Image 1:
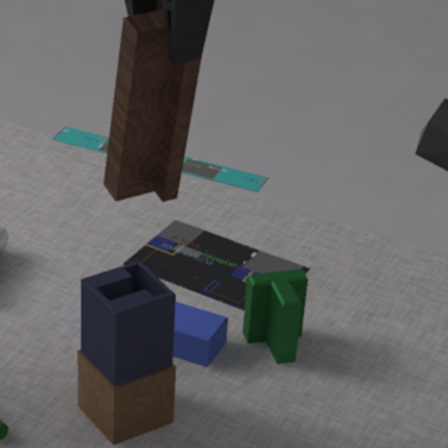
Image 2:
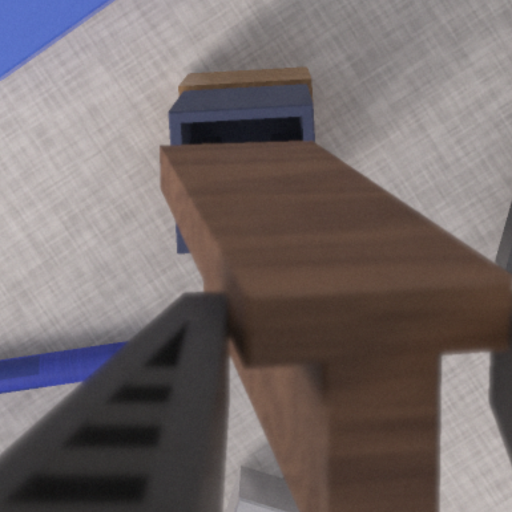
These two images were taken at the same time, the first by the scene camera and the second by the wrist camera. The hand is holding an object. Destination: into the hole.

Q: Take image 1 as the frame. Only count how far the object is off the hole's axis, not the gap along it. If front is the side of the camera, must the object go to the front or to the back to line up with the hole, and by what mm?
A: To the front, 1.6 mm.
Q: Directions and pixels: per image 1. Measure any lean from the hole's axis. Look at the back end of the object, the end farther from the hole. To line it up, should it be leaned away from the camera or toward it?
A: Away
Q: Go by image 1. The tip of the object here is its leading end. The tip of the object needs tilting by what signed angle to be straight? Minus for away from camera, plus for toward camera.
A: +10°
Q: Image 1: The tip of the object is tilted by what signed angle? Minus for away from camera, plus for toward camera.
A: -10°
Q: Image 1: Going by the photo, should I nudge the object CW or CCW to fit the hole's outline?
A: Nudge it 3° CCW.
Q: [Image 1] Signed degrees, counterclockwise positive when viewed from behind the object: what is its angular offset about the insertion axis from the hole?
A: -3
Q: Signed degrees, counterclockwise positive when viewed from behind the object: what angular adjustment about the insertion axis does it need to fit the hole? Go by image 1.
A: +3
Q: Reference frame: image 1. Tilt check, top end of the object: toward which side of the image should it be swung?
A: Left
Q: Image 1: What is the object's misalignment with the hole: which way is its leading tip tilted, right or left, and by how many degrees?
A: Left, 5 degrees
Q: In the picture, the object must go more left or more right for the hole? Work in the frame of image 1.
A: More left
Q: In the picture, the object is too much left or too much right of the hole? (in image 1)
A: Too much right
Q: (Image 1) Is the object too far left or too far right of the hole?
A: right
